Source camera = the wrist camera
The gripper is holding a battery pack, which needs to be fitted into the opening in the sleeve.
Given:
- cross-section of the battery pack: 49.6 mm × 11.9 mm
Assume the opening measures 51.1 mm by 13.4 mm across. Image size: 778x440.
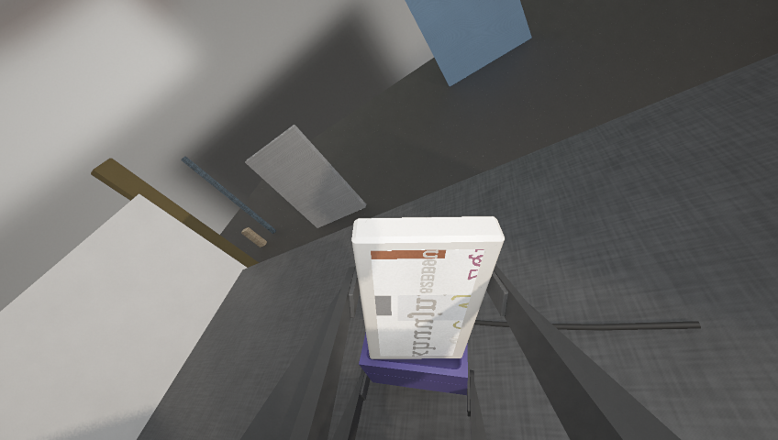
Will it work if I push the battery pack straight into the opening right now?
No. Tilt the battery pack's tail end 10° left, pivoting on its leading end. Roll it 10° clockwise, as seen from its tail end. Shift the battery pack 1.4 mm left and 1.4 mm farther from the camera. Then slide it straight in.
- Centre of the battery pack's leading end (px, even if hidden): [415, 348]
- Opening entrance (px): [412, 350]
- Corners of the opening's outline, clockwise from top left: [372, 334], [459, 342], [459, 368], [367, 357]
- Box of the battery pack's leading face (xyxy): [372, 340, 459, 357]
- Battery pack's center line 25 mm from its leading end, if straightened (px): [409, 329]
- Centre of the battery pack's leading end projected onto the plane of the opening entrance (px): [416, 351]
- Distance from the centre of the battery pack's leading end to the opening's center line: 2.0 mm
